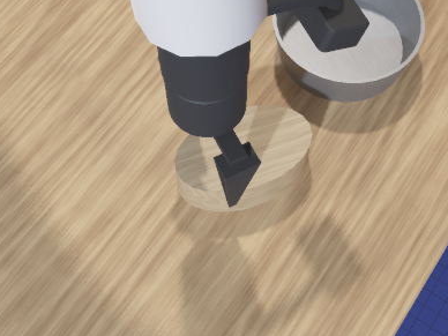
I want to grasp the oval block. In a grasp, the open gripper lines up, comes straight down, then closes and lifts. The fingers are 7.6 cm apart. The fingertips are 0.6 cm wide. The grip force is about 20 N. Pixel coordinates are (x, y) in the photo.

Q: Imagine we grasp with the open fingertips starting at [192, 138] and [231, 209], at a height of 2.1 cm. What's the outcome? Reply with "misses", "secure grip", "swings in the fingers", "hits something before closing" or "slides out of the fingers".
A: secure grip
